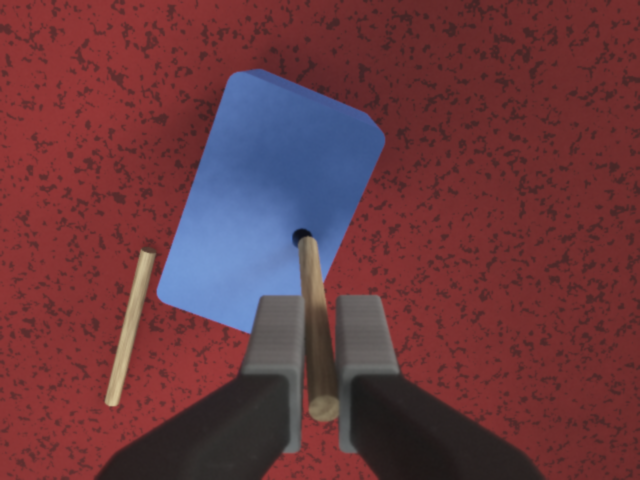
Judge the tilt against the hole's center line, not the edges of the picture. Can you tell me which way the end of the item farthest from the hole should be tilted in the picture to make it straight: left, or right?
Left

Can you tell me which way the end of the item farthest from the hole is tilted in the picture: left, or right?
Right

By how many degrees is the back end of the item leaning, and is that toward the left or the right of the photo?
4°, toward the right.

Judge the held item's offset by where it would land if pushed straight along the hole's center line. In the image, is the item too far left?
No

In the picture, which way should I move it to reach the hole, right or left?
left

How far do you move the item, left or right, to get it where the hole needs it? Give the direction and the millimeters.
2 mm left

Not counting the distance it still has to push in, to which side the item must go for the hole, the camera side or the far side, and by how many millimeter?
To the camera side, 1 mm.

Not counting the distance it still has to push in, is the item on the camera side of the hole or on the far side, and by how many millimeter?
On the far side, 1 mm.

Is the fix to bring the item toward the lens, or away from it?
Toward the lens, 1 mm.

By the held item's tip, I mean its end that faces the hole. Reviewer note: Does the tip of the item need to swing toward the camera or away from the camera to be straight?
The tip needs to swing 4° away from the camera.
